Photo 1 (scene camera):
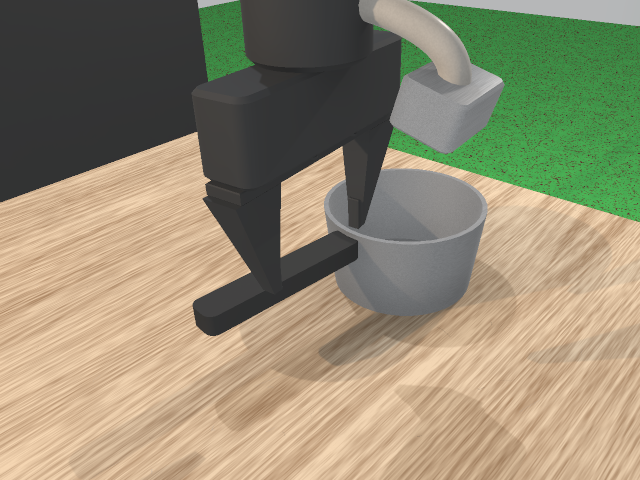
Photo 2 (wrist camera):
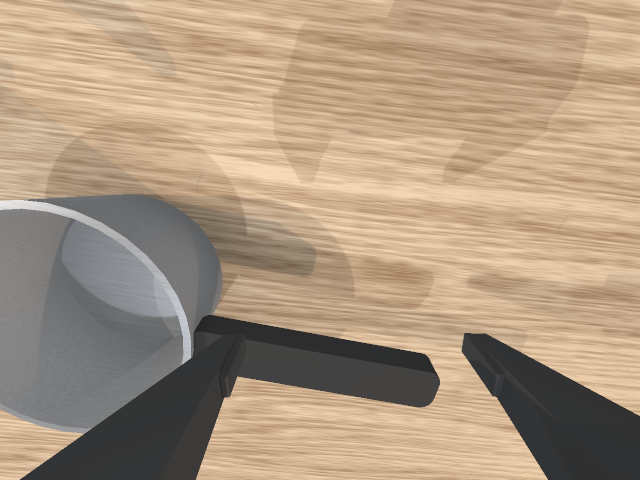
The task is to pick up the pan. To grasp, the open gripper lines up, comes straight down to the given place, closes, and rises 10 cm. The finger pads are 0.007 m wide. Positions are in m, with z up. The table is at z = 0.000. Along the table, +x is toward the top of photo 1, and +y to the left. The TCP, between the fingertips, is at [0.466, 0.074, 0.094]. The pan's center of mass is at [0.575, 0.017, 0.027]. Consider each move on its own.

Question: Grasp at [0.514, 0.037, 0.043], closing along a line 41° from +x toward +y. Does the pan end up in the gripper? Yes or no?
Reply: No

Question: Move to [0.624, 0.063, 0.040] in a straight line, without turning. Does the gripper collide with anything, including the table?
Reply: Yes.

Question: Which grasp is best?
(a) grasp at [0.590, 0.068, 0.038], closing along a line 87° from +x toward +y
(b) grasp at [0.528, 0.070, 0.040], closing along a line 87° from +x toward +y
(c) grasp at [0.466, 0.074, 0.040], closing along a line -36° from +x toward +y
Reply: (a)

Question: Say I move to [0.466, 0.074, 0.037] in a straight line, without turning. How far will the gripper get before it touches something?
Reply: All the way

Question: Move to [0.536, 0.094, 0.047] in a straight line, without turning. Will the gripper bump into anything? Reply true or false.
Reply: true
